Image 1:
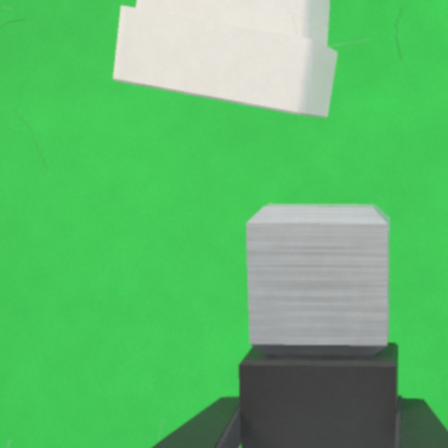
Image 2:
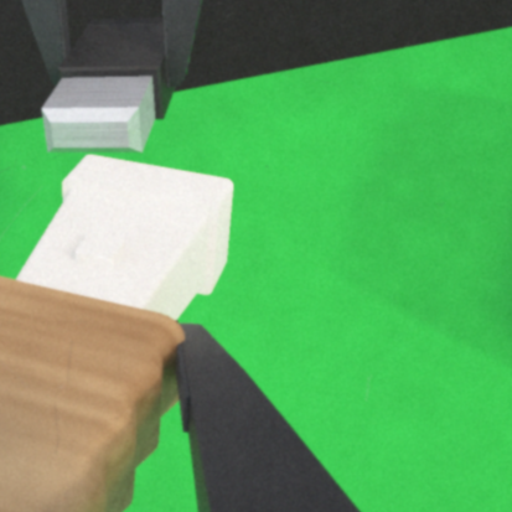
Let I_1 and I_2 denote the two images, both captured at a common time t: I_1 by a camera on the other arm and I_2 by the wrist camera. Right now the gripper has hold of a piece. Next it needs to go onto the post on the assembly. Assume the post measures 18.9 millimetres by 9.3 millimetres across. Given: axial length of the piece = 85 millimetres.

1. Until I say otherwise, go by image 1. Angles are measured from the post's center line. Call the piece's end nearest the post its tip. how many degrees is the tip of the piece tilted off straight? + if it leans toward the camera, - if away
-2°
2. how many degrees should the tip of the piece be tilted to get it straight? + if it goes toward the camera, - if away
+2°
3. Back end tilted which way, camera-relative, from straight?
Toward the camera.
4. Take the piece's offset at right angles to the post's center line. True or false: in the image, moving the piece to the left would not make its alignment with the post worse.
False
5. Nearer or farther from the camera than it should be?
farther
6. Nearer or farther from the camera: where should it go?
nearer
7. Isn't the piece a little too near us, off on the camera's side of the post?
No
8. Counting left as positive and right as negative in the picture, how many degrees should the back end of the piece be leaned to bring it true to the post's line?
10°
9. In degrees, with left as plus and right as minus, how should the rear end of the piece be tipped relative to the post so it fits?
+10°
